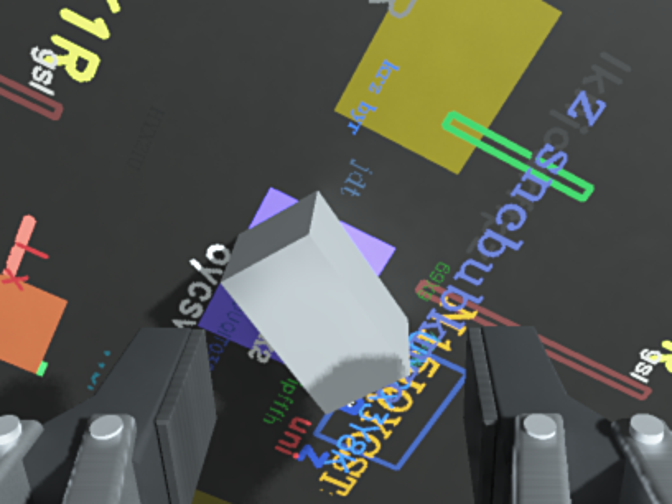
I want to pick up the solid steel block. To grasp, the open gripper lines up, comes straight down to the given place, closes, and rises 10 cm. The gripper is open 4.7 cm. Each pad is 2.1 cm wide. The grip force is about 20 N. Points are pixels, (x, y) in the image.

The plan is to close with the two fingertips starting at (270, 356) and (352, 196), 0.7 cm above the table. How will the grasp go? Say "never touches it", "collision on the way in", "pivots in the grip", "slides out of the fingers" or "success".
success
